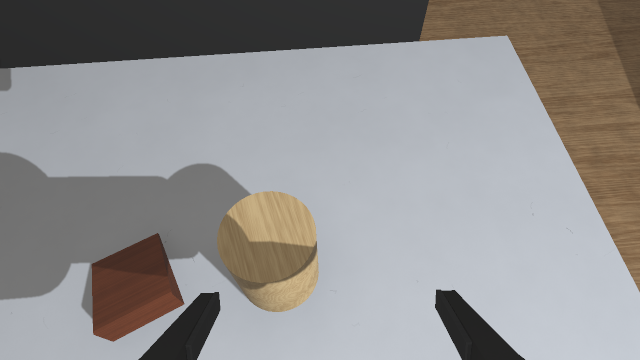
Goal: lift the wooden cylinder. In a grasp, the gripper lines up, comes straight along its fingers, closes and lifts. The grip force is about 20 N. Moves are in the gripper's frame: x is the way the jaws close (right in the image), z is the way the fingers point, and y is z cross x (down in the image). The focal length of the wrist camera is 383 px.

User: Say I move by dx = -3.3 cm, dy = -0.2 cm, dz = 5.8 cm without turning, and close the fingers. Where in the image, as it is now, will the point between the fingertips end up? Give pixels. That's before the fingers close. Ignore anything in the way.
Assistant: (268, 244)

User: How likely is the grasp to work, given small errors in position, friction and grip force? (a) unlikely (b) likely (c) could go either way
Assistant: b
